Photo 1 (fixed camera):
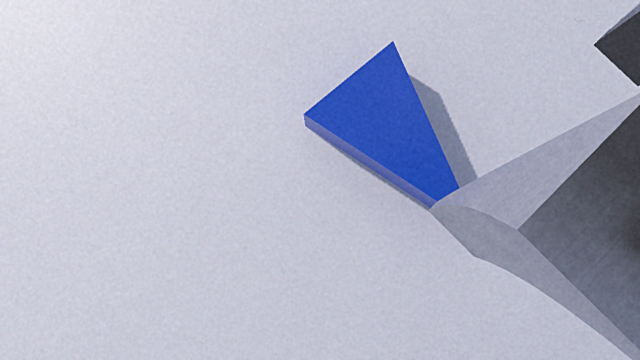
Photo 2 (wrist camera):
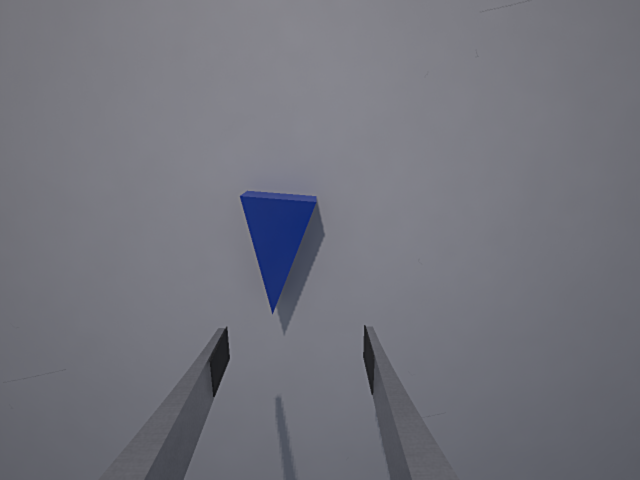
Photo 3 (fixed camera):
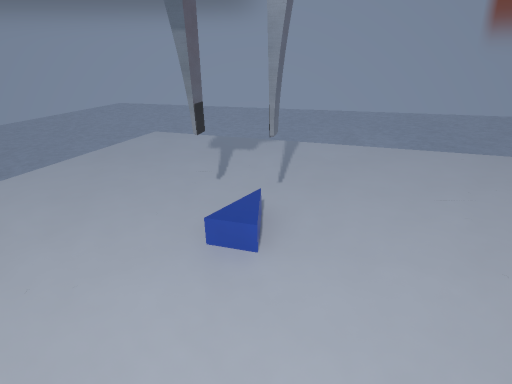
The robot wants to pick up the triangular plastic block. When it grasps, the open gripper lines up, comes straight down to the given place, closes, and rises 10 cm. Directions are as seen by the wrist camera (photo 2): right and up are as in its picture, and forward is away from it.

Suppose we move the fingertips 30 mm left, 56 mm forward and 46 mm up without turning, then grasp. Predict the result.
It's held firmly, and lifts cleanly.

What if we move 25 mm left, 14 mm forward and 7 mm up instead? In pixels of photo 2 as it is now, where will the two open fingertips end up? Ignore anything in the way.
(188, 322) and (312, 320)

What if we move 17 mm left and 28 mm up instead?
(193, 285) and (327, 283)
